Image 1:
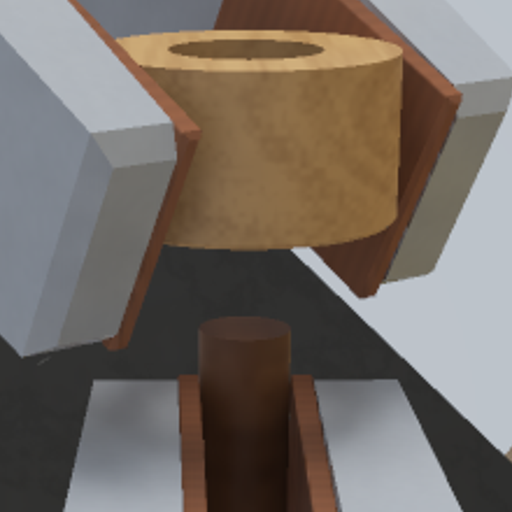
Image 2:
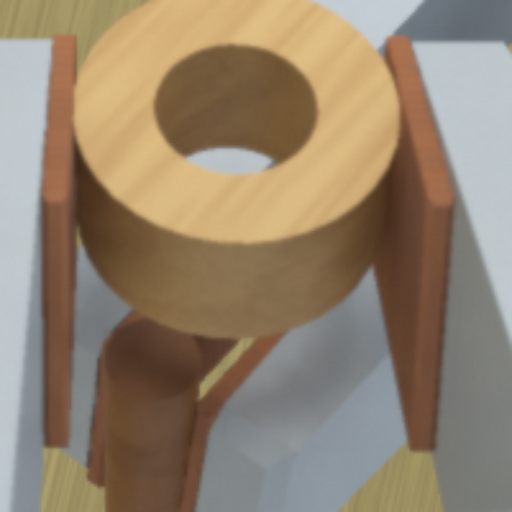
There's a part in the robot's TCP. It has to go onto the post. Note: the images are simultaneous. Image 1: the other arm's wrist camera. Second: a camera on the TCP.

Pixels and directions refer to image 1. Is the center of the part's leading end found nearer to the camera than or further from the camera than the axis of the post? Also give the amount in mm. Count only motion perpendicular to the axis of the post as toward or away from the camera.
7 mm nearer

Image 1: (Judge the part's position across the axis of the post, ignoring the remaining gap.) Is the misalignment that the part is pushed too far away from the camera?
No
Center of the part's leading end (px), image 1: (243, 216)
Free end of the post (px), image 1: (245, 328)
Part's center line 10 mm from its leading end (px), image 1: (245, 52)
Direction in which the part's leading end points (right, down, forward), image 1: [0.01, 0.95, 0.31]
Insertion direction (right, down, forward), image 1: [0.01, 0.95, 0.32]
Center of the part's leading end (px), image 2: (229, 210)
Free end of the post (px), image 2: (152, 359)
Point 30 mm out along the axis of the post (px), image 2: (161, 55)
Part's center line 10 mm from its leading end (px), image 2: (235, 109)
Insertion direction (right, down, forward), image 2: [0.01, 0.62, 0.79]
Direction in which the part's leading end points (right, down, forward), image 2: [0.01, 0.62, 0.79]
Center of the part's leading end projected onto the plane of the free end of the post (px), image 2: (223, 291)
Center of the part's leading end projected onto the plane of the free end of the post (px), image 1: (241, 356)

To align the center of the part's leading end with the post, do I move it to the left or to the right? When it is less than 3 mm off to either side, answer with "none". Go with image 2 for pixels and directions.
Left

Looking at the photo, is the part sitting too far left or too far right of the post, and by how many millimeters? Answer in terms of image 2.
Too far right, 4 mm
